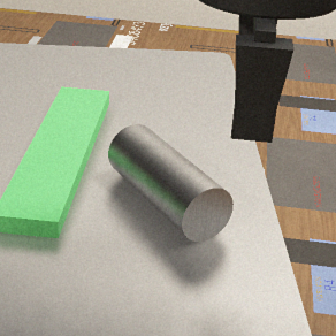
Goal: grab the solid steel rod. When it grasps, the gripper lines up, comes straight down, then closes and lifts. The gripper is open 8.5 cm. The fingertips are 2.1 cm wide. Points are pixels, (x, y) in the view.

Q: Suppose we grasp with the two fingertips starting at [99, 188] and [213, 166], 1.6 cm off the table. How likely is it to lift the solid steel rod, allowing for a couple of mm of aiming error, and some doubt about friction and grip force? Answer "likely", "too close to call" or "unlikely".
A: likely
